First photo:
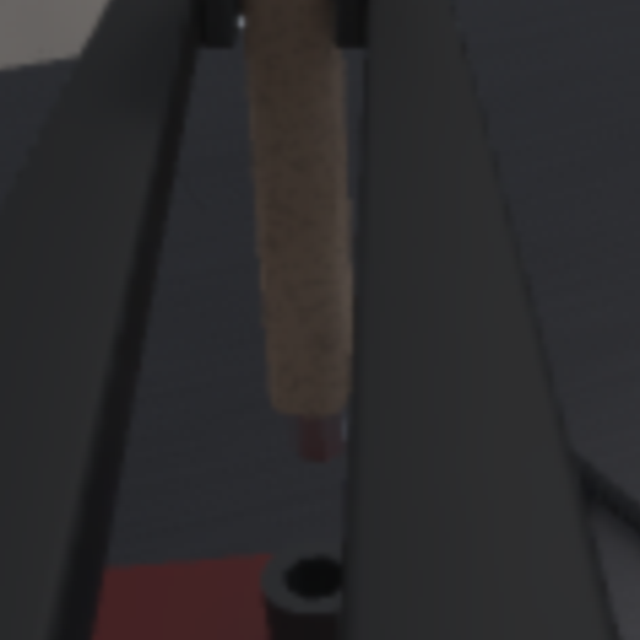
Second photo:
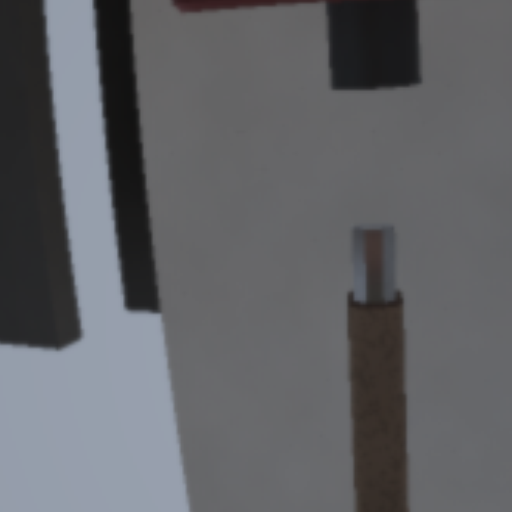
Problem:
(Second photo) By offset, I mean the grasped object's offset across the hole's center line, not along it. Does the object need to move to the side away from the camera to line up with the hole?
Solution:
No
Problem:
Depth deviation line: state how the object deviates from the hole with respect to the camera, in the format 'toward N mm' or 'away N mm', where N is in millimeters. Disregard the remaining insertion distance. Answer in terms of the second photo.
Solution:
away 1 mm
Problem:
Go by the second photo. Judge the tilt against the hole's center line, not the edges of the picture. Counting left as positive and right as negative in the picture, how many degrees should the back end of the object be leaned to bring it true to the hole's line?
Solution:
-2°
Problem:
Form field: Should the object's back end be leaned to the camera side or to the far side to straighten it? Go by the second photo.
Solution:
The back end should be leaned 3° to the far side.
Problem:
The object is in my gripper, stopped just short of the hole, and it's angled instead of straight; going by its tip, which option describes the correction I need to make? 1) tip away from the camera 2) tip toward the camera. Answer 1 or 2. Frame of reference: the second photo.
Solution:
2
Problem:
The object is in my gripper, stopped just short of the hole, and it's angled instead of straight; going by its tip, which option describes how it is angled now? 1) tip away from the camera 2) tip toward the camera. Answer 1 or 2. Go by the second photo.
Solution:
1
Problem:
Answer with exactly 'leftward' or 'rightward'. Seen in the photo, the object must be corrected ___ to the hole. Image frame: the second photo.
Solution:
rightward
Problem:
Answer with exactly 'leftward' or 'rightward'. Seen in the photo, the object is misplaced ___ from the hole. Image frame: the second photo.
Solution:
leftward
